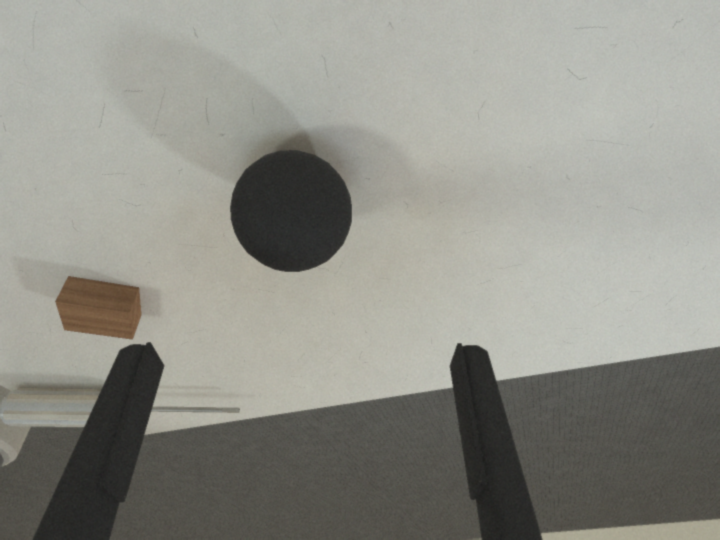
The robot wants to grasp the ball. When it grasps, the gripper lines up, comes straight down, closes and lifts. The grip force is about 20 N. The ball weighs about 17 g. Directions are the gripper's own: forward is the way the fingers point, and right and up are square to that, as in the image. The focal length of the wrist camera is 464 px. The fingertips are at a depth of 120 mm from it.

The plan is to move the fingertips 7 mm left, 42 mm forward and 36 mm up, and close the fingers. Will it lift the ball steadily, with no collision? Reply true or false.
false

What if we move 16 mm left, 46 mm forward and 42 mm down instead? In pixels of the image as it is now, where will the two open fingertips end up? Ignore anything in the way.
[180, 305] and [375, 306]

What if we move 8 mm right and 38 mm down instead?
[219, 414] and [456, 413]

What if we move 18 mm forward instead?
[175, 298] and [444, 300]

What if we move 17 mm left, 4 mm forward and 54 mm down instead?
[158, 423] and [376, 423]

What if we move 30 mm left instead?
[40, 353] and [338, 354]

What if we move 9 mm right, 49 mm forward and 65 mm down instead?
[255, 332] and [430, 333]

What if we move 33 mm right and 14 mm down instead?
[293, 379] and [560, 379]

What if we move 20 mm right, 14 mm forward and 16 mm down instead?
[254, 340] and [502, 341]
